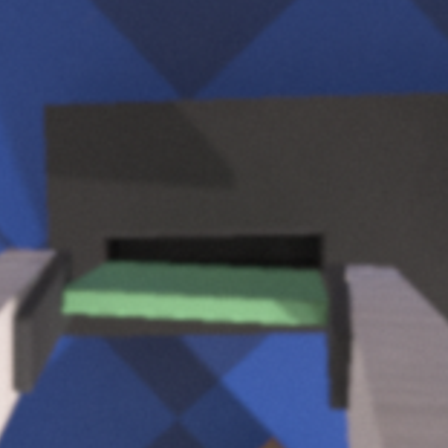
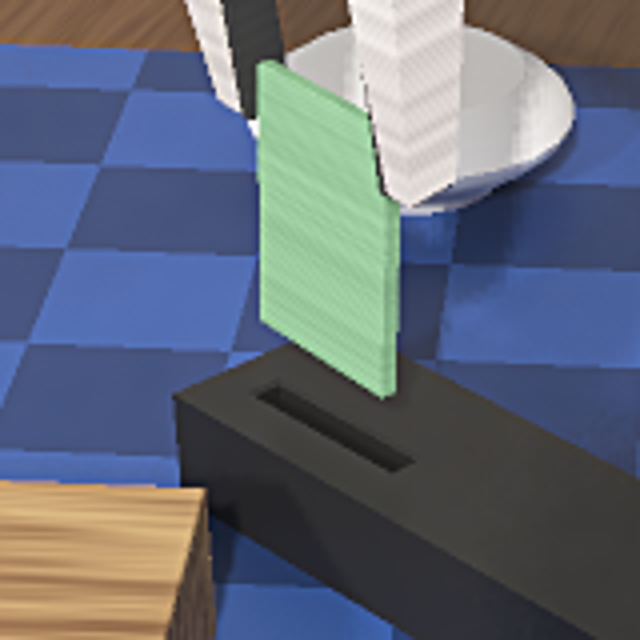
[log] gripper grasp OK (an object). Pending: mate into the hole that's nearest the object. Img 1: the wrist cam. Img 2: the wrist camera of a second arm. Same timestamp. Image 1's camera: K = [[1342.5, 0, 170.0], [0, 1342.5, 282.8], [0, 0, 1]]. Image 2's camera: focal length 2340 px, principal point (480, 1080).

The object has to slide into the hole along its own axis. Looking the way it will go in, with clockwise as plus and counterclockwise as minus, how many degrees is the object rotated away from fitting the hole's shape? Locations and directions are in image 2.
+4°

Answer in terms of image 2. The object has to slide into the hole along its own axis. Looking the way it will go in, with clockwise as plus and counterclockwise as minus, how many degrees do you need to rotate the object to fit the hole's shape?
-4°

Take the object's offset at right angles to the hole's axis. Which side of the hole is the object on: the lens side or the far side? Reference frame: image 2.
the lens side

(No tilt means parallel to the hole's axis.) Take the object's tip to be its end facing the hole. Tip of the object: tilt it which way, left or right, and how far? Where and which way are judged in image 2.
2° to the right

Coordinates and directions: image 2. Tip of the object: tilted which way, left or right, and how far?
2° to the left

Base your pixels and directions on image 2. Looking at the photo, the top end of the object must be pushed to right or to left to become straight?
left

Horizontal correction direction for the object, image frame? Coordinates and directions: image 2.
right
